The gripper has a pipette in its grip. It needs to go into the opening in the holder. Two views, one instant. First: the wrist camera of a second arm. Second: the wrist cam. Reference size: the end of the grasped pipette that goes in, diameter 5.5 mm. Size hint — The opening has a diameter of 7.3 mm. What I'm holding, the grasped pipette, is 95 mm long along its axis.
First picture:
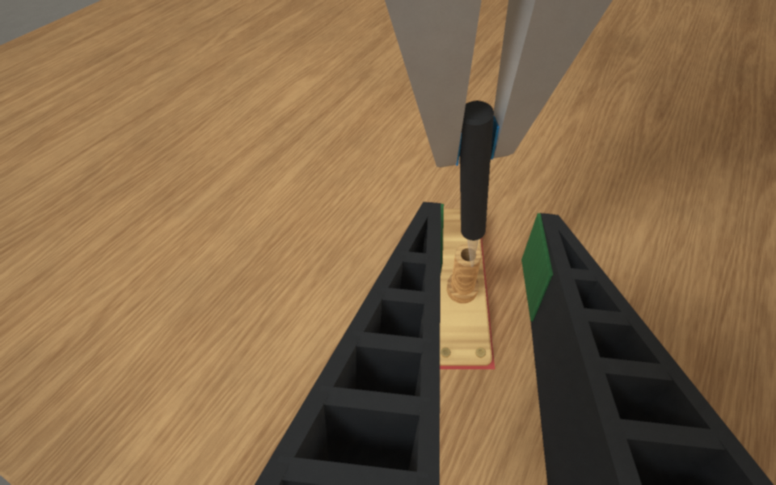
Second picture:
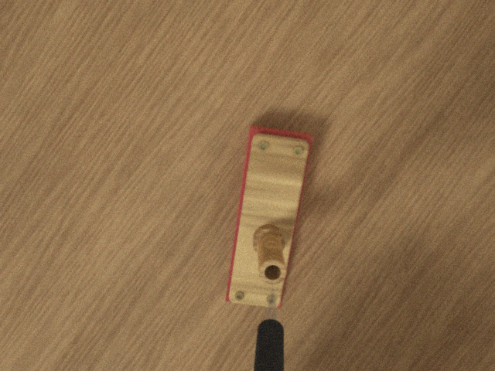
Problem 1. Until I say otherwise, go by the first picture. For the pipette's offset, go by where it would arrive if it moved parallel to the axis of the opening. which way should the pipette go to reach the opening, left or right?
left
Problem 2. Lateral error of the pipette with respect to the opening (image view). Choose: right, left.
Right
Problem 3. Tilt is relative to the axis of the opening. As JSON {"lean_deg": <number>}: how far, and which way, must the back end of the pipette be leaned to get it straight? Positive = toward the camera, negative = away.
{"lean_deg": -2}
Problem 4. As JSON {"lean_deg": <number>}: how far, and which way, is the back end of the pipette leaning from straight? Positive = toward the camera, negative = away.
{"lean_deg": 2}
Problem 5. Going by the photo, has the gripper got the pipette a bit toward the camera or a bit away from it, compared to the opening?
A bit toward the camera, 6.7 mm.
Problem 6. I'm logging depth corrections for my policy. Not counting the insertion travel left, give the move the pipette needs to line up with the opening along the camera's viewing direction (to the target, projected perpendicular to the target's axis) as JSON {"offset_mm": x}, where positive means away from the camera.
{"offset_mm": 6.7}
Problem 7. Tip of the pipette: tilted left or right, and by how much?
Right by 5°
